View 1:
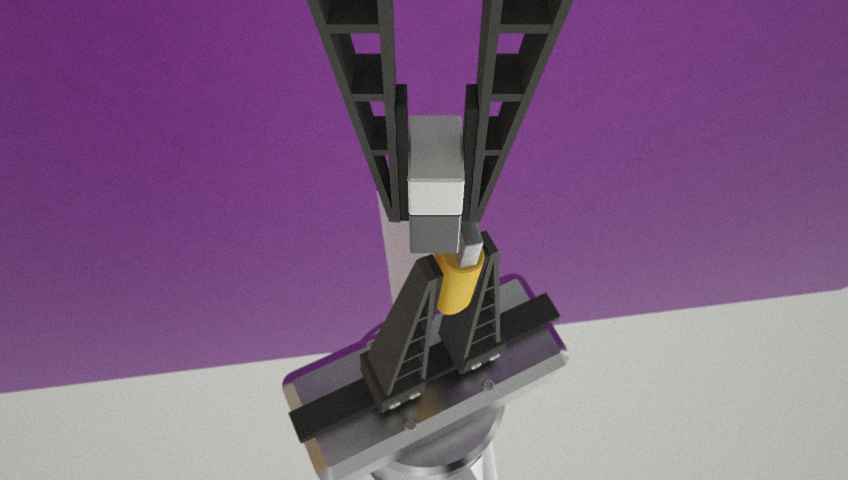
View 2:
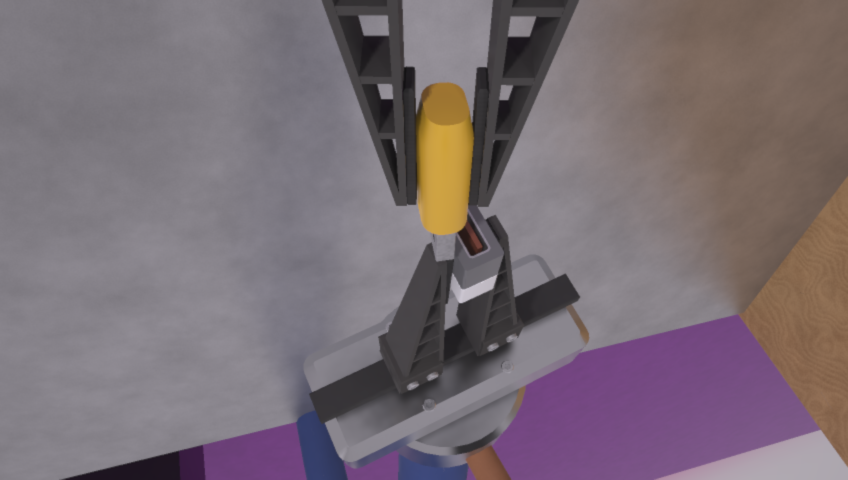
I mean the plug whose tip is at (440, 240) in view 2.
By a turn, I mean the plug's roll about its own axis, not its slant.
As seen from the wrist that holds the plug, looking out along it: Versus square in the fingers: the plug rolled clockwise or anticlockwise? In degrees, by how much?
11 degrees anticlockwise
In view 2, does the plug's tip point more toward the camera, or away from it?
away
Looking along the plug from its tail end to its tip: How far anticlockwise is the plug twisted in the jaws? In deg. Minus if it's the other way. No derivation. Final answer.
11
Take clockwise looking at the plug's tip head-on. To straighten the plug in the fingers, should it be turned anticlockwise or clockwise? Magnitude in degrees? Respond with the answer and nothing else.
11 degrees anticlockwise
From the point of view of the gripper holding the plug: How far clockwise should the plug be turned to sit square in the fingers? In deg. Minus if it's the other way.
11
